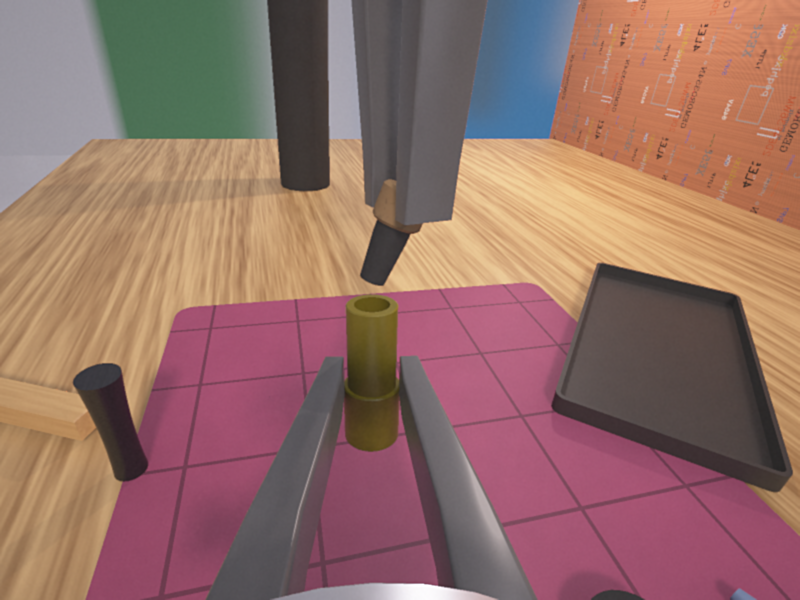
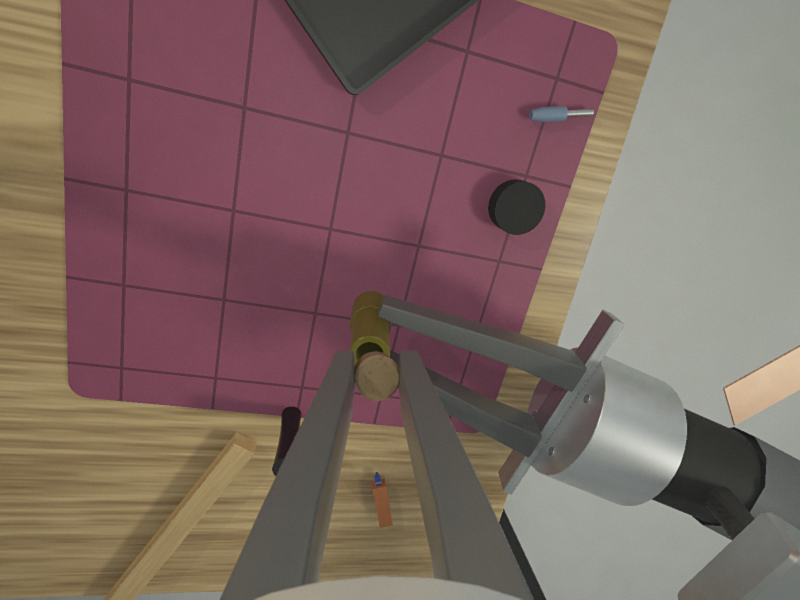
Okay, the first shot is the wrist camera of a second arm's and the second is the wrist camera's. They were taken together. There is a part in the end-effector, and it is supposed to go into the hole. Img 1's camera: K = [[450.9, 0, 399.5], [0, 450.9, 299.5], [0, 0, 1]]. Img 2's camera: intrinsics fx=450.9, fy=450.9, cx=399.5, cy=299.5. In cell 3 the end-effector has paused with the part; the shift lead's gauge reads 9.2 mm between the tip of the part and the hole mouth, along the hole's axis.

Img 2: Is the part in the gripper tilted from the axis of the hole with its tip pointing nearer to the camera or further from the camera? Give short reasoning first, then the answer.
Tip at (369, 364)
30 mm back along its center line: (377, 377)
If it were straight, that would be at (368, 404)
The difference has a component of 24.3 px nearer to the camera
At about 2.37 px/mm, that's 24.3 / 2.37 = 10.3 mm
Its tail end leans asin(10.3 / 30) = 20° that way, so its tip points further from the camera
Answer: further
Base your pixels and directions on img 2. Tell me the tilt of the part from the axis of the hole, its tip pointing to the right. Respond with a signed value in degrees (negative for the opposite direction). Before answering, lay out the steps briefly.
Tip at (369, 364)
30 mm back along its center line: (377, 377)
If it were straight, that would be at (368, 404)
The difference has a component of 8.8 px to the right
At about 2.74 px/mm, that's 8.8 / 2.74 = 3.2 mm
Its tail end leans asin(3.2 / 30) = 6° that way, so its tip points to the left
Answer: -6
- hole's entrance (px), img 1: (372, 304)
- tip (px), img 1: (372, 279)
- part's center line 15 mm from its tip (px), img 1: (388, 239)
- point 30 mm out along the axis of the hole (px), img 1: (372, 219)
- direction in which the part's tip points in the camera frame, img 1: [-0.38, 0.86, 0.34]
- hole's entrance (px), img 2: (369, 354)
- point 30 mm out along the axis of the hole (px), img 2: (368, 390)
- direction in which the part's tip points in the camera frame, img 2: [-0.17, -0.01, 0.99]
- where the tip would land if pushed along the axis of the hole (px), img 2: (369, 354)
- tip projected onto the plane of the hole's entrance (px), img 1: (372, 304)
